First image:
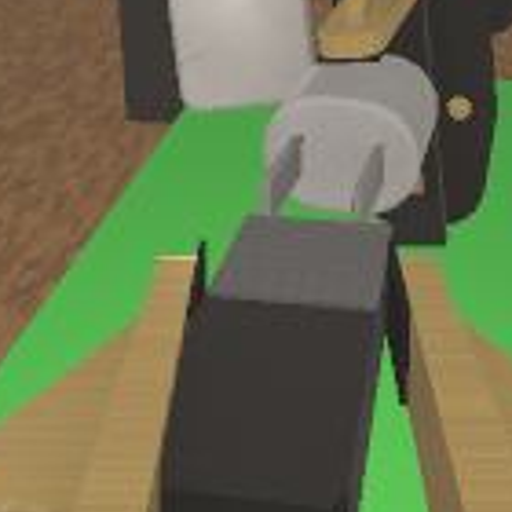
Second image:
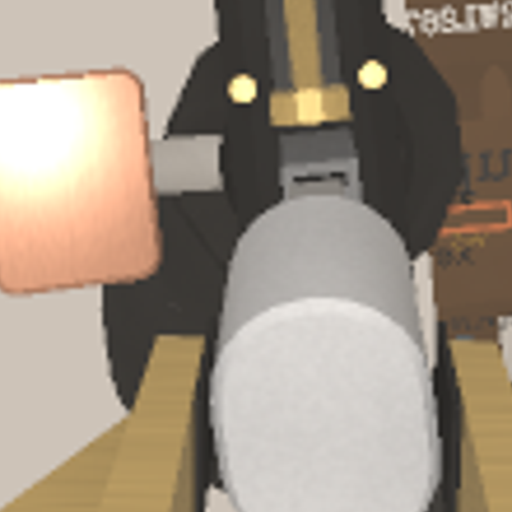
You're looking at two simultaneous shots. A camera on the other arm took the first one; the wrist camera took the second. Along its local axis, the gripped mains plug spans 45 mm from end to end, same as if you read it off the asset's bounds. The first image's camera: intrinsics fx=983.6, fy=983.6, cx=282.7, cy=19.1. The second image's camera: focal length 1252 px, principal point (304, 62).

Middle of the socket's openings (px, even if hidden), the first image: (318, 256)
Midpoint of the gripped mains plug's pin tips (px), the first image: (310, 209)
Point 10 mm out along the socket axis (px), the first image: (329, 222)
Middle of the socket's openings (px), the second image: (326, 229)
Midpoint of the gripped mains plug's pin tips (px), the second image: (323, 236)
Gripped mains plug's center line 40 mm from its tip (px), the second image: (325, 405)
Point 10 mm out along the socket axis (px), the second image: (328, 252)
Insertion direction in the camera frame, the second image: [-0.01, -0.15, 0.99]
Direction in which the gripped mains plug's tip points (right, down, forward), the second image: [0.01, -0.24, 0.97]
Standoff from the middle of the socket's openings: 12.8 mm
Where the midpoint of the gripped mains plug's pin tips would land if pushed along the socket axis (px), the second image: (320, 207)
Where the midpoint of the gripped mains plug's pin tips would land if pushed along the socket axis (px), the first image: (294, 251)
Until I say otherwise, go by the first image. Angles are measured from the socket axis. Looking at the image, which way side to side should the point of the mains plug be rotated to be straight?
Right
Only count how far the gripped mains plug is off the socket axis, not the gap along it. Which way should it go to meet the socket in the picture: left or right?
Right
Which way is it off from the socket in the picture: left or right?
Left
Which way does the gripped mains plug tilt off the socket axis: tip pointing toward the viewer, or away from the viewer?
Away
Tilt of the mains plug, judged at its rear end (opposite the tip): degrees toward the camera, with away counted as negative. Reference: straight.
3°
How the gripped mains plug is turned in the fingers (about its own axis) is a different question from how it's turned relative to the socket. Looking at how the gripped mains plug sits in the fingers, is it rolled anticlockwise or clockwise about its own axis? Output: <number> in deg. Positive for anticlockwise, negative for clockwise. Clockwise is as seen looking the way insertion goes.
8
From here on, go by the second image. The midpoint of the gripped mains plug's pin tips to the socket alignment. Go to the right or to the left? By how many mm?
Right, 0.4 mm
